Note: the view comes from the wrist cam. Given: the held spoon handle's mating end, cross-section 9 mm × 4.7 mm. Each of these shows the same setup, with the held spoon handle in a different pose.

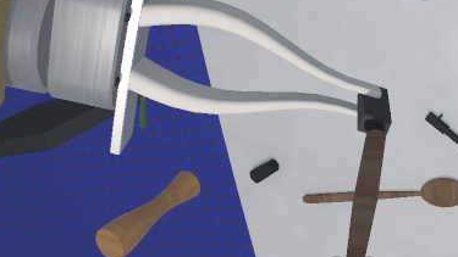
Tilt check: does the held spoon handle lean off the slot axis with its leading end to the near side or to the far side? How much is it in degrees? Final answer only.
1° to the far side
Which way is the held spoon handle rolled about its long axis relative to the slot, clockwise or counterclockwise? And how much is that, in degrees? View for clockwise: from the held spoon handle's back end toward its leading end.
19° counterclockwise
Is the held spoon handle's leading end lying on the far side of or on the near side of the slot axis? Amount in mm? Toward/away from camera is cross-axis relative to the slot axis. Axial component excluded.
1.5 mm to the near side
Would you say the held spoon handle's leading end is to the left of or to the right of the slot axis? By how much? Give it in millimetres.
0.7 mm right
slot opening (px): (374, 126)

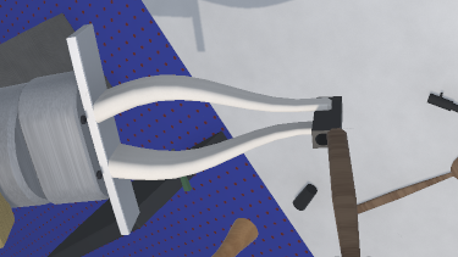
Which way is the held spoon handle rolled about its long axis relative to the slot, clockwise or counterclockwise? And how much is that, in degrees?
2° clockwise
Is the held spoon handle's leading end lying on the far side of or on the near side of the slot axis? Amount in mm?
10.7 mm to the near side
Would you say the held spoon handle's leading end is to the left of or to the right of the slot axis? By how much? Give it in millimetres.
4.3 mm right
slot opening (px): (326, 139)

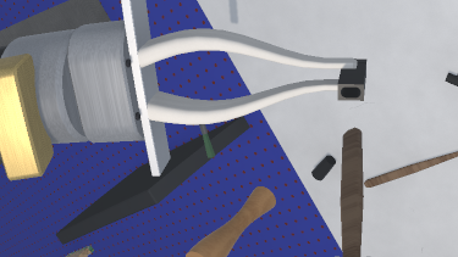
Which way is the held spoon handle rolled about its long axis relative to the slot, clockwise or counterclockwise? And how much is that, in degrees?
25° counterclockwise
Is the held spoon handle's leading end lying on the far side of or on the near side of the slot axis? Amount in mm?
1.1 mm to the near side
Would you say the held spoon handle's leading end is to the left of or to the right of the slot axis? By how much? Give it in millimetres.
3.5 mm right
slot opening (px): (350, 92)
